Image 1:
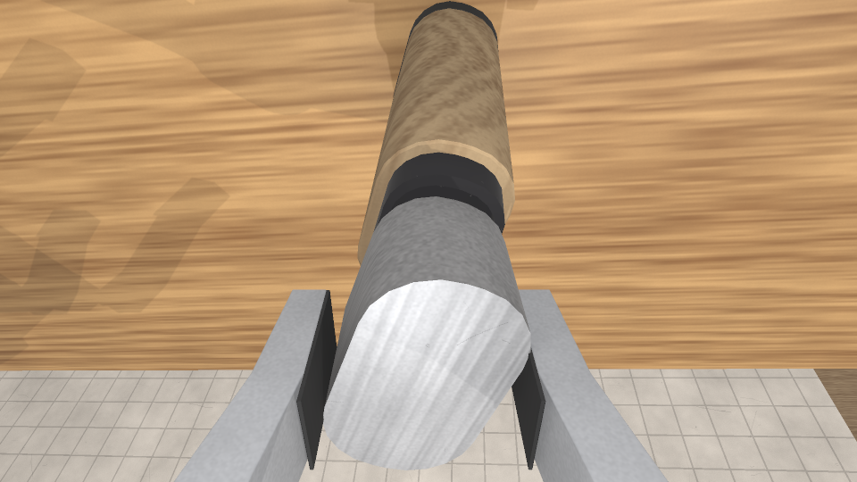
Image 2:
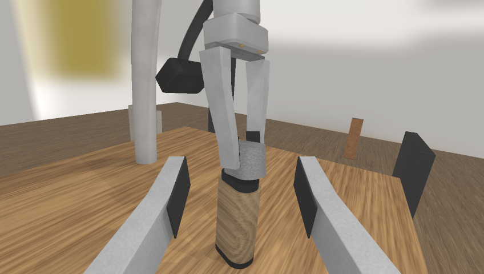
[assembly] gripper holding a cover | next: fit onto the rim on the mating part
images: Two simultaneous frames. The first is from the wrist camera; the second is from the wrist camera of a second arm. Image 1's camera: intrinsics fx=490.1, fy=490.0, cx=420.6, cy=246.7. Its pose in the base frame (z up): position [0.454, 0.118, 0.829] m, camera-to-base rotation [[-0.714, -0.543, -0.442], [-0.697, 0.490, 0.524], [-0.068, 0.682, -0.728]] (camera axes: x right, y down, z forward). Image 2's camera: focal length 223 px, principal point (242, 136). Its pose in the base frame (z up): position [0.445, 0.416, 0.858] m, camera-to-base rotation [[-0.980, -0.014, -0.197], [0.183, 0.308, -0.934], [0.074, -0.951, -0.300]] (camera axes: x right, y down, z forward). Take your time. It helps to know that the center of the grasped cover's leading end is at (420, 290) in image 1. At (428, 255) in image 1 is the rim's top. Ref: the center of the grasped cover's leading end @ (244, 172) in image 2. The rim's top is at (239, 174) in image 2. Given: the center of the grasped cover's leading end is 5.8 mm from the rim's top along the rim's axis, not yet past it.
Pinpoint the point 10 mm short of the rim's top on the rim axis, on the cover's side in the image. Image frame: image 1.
(426, 283)
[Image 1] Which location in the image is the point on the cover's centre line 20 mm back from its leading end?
(420, 343)
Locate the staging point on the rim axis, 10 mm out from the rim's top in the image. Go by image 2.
(240, 167)
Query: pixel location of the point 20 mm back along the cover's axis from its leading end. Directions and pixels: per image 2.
(243, 155)
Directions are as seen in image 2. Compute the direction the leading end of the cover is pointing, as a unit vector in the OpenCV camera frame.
[0.05, 0.99, 0.14]
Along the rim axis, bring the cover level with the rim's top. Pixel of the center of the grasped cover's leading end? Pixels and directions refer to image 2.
(244, 177)
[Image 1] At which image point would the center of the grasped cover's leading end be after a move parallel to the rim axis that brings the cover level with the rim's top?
(422, 274)
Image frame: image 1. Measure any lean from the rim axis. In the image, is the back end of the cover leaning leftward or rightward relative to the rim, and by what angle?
Rightward, 3.2°
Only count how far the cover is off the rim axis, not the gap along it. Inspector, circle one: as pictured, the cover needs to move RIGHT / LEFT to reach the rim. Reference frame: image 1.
Right
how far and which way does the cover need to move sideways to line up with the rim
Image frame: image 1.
1.3 mm right
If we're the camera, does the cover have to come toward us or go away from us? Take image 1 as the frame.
toward us
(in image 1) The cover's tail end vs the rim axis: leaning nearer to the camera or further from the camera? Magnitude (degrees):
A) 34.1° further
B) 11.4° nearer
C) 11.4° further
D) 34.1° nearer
B
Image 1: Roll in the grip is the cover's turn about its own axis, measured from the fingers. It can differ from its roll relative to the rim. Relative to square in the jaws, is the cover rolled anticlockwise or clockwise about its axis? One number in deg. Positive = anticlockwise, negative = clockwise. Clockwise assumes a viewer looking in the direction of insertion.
-20.6
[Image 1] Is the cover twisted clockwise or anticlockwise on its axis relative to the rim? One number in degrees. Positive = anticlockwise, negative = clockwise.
-4.0
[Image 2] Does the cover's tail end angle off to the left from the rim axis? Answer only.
Yes
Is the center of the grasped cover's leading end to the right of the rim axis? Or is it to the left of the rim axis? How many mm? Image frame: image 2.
5.2 mm right
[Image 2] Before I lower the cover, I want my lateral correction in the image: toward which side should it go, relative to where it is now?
The left.
